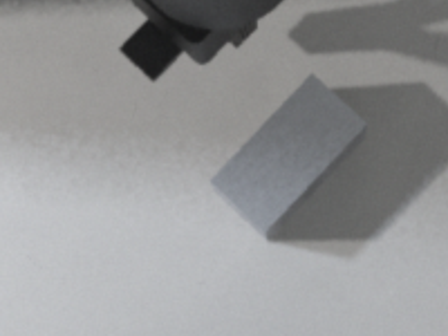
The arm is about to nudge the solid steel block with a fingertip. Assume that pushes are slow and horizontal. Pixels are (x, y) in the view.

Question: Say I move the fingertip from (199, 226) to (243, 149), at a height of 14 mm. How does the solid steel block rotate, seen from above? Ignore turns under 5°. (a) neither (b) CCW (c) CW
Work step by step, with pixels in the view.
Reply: In the view, it goes mostly up.
The center of mass is at (289, 158).
The push's line passes left of the center of mass.
Pushing up, left of the center of mass, turns it clockwise.
Answer: c
